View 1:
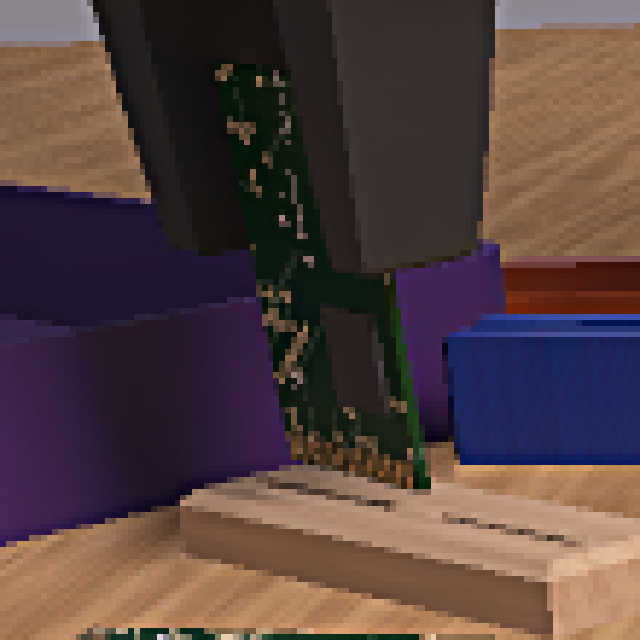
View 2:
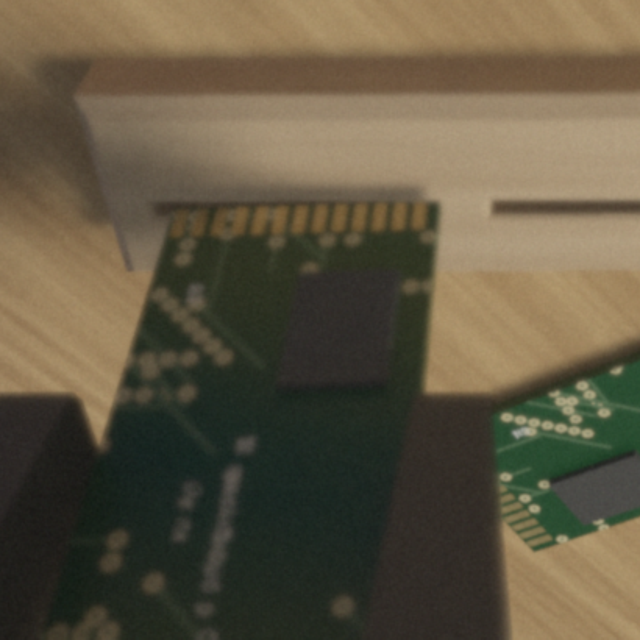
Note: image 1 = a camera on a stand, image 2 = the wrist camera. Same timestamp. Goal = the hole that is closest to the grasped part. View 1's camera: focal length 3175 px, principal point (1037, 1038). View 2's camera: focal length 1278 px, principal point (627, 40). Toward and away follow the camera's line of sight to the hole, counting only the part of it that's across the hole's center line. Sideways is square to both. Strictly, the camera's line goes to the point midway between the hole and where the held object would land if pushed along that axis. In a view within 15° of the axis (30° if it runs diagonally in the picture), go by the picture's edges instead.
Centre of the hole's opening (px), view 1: (330, 492)
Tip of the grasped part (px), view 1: (359, 474)
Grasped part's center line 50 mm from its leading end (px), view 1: (288, 84)
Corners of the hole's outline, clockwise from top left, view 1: (260, 481), (272, 478), (402, 504), (390, 507)
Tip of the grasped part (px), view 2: (308, 208)
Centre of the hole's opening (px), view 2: (282, 210)
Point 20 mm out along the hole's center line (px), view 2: (233, 354)
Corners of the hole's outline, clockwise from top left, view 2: (149, 204), (411, 203), (413, 217), (153, 218)
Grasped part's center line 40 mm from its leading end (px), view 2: (233, 583)
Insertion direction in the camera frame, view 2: [0.00, -0.55, 0.83]
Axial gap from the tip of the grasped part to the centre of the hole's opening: 2.3 mm
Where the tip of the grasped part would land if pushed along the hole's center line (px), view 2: (313, 193)
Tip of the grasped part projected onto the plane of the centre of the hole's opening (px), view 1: (362, 492)
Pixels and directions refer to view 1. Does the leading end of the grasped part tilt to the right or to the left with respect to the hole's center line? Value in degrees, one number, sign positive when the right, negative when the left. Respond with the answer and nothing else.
3
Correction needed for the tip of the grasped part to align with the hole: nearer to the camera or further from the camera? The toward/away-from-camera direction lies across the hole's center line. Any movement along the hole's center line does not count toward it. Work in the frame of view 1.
Further
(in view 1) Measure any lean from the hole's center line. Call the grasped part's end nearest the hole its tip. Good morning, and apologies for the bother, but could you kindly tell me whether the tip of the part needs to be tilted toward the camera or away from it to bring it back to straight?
Toward
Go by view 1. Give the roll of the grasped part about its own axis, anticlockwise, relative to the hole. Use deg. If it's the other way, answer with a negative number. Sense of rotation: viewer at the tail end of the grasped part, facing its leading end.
0
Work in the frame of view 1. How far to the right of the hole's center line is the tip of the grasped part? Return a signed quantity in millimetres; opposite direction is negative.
4.1
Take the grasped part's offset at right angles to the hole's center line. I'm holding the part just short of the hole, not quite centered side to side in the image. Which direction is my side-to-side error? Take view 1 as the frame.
Rightward.
